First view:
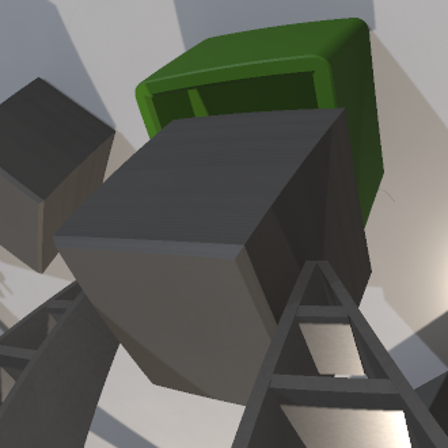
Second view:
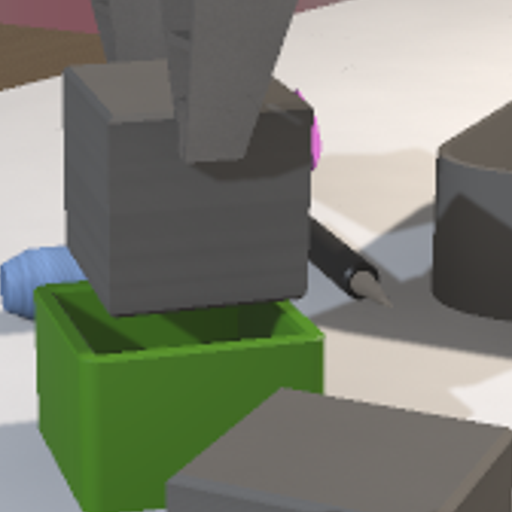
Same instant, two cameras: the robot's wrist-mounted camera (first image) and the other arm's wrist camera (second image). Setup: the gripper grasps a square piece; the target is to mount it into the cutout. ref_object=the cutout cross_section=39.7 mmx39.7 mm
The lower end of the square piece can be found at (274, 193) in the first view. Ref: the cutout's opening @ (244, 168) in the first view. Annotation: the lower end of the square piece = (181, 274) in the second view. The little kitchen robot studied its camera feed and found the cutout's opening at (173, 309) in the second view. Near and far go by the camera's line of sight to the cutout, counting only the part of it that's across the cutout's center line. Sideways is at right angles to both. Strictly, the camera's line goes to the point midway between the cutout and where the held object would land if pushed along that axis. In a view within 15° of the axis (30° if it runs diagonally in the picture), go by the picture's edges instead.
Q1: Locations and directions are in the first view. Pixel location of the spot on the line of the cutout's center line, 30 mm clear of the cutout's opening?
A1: (180, 260)

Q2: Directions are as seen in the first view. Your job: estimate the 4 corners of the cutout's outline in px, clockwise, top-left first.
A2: (148, 99), (310, 75), (342, 238), (201, 237)

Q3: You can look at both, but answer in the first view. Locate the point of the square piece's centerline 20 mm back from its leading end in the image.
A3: (231, 255)

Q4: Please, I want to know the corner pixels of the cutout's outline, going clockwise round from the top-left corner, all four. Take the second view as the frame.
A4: (54, 289), (238, 272), (302, 332), (98, 353)

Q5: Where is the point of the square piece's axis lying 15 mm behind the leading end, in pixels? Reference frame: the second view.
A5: (182, 204)

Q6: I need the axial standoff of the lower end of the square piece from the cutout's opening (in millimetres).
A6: 4.3 mm

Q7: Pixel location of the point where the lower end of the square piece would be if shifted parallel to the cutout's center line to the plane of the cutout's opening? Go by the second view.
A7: (181, 295)

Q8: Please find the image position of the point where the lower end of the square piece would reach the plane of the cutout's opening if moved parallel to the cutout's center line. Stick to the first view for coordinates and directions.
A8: (281, 182)

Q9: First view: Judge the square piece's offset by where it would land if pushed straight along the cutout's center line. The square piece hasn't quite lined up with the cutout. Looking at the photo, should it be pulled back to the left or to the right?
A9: It should be pulled back to the left.

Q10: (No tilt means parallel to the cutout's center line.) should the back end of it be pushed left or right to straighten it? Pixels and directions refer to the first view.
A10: right

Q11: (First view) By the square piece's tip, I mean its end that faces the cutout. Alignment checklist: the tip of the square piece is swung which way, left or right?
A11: right

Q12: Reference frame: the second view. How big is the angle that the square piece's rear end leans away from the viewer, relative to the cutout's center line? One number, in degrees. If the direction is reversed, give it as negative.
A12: -3.7
